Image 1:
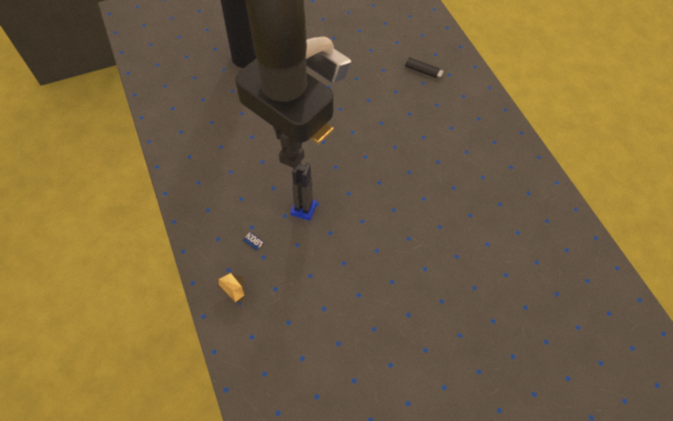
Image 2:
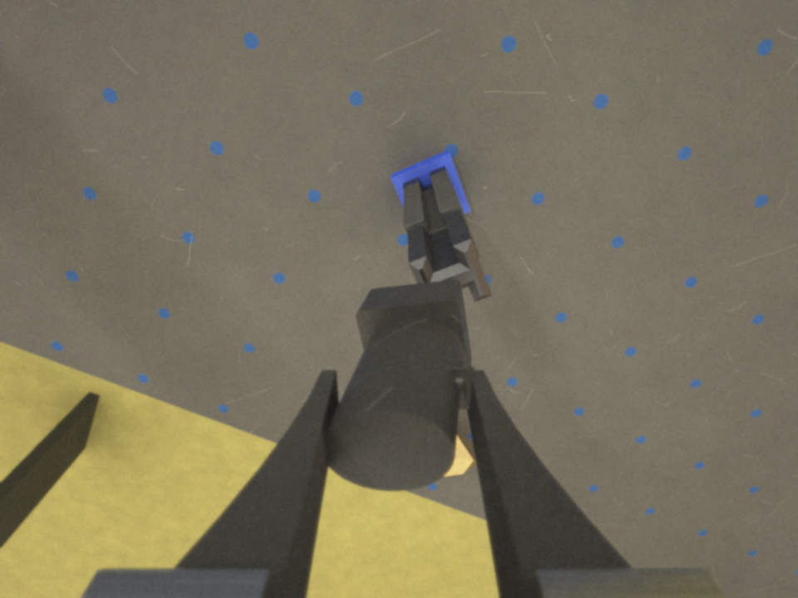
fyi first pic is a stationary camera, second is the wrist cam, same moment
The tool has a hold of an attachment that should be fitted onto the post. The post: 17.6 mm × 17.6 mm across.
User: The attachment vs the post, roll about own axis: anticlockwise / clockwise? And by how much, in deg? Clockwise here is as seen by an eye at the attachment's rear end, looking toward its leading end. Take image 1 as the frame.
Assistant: Clockwise, 12°

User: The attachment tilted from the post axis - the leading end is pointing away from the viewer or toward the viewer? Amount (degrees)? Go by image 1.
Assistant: Toward, 8°

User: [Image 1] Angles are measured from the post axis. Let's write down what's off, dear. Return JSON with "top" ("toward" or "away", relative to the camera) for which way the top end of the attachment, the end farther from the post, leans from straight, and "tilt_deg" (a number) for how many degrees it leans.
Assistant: {"top": "away", "tilt_deg": 8}

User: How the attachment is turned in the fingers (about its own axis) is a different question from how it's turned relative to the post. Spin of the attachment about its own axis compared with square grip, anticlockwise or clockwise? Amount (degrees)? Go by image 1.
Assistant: Anticlockwise, 10°

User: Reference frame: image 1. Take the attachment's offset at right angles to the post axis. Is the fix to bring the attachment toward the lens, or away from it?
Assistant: Toward the lens, 2.3 mm.

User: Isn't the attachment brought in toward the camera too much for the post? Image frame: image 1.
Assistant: No

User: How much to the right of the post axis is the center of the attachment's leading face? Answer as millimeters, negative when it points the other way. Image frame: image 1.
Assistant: -9.9

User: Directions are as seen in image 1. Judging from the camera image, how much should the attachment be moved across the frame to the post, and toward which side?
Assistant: 9.9 mm toward the right
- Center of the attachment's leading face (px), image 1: (292, 159)
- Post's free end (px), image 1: (301, 166)
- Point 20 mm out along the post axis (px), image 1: (300, 157)
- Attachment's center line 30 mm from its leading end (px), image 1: (288, 141)
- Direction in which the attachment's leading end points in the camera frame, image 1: [0.07, 0.59, 0.80]
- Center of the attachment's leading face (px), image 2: (420, 326)
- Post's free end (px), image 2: (451, 282)
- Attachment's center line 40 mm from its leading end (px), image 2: (391, 432)
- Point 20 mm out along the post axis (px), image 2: (460, 318)
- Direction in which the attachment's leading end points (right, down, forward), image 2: [0.16, -0.40, 0.90]
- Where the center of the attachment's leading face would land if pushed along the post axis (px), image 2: (419, 301)
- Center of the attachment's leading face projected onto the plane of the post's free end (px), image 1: (292, 165)

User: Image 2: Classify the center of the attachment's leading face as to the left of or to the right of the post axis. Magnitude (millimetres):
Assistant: Left, 9.3 mm

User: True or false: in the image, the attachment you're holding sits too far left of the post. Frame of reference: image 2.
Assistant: True
